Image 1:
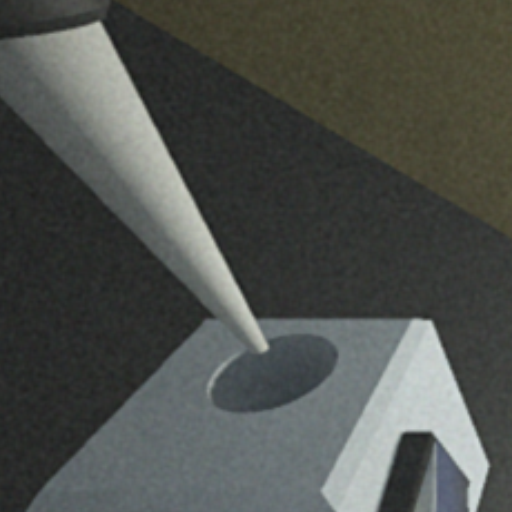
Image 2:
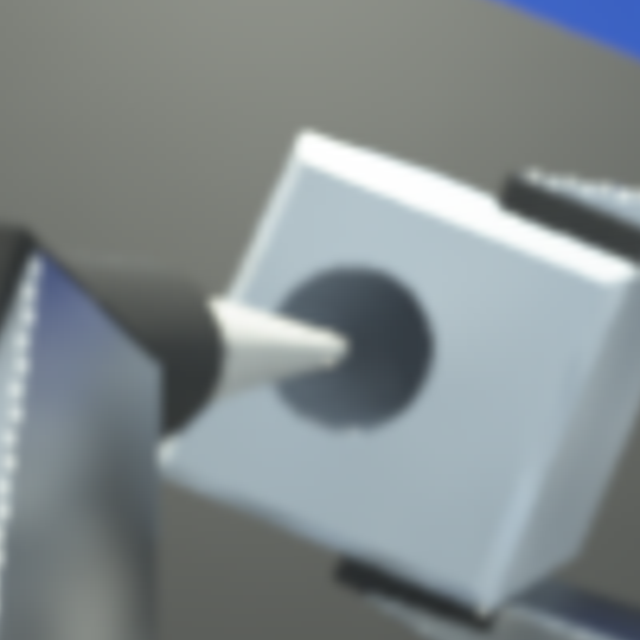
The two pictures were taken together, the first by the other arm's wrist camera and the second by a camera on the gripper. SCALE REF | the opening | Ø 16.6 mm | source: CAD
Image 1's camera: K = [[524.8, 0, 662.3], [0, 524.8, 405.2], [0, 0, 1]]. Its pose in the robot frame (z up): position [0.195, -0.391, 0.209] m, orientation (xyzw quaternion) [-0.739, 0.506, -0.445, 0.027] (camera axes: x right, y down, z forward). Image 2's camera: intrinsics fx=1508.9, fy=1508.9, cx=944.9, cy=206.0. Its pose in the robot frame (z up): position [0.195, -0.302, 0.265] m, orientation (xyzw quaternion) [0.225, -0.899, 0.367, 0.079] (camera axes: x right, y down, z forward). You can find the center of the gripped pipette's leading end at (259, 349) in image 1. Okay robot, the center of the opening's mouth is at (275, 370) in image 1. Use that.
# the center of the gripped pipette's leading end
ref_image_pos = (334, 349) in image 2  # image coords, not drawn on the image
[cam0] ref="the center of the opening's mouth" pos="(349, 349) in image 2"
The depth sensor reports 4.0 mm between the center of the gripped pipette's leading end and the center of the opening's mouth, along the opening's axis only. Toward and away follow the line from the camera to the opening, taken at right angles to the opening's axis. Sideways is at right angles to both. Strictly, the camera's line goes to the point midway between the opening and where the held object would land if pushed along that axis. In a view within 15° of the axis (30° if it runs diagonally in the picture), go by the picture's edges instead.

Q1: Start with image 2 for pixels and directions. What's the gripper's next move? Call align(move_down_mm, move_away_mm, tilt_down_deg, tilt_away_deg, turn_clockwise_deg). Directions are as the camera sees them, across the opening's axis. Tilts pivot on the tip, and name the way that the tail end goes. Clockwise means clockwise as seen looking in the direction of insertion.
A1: align(0.0, 0.0, 0, 0, 0)
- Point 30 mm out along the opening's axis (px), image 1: (115, 152)
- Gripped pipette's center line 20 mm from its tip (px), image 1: (157, 209)
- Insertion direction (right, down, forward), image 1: [0.00, 0.69, 0.73]
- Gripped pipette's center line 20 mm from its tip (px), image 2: (241, 351)
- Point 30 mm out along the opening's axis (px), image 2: (206, 352)
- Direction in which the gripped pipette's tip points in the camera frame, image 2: [-0.02, 0.09, 1.00]
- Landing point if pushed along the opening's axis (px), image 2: (349, 349)
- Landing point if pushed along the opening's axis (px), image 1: (275, 370)
